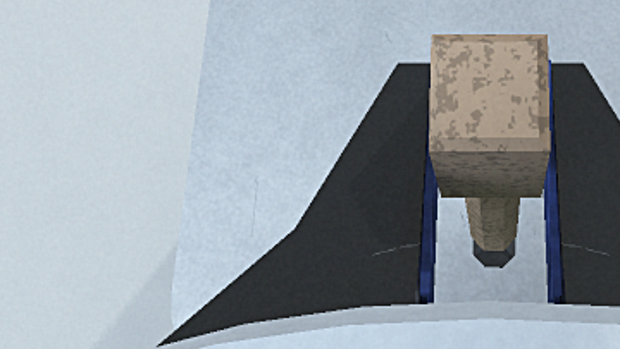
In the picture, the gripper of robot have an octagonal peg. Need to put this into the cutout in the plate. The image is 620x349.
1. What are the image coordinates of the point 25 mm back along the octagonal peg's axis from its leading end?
(492, 200)
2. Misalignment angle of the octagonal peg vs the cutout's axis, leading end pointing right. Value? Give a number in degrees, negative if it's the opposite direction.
0.4
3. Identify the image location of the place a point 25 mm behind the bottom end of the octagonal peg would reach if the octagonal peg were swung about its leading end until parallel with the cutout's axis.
(494, 194)
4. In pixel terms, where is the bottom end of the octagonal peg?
(493, 227)
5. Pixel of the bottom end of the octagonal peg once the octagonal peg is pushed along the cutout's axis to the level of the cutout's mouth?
(493, 249)
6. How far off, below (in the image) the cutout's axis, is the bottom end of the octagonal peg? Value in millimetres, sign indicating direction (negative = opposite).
0.6
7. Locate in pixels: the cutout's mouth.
(494, 245)
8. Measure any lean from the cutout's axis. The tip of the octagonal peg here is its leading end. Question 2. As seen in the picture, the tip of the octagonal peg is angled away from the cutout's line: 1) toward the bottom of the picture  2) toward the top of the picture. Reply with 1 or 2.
2
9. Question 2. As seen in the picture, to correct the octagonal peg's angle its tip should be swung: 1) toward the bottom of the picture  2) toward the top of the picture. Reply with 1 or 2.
1
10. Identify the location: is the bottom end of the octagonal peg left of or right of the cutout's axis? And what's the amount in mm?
0.1 mm left
